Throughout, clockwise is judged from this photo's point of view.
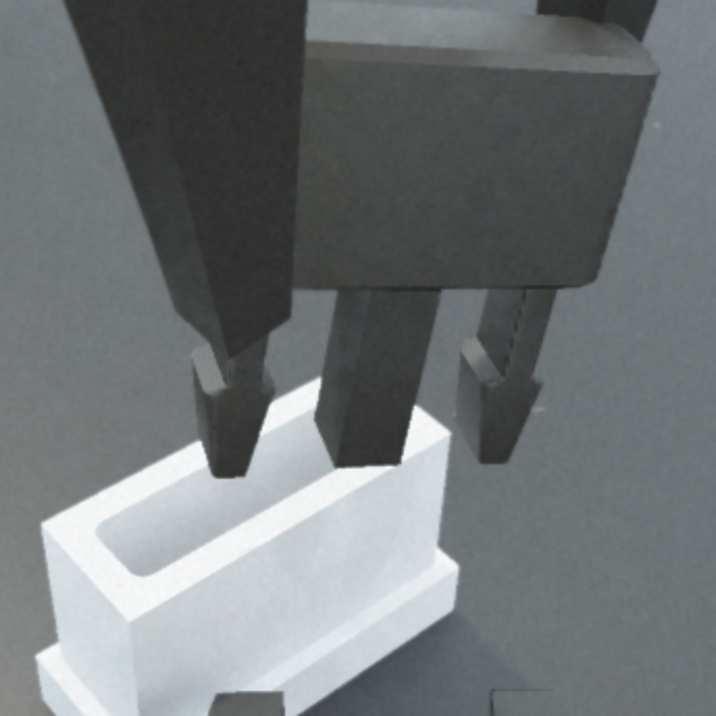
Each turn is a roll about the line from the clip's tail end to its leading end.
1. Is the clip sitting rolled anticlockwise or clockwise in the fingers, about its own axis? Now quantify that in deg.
27° clockwise
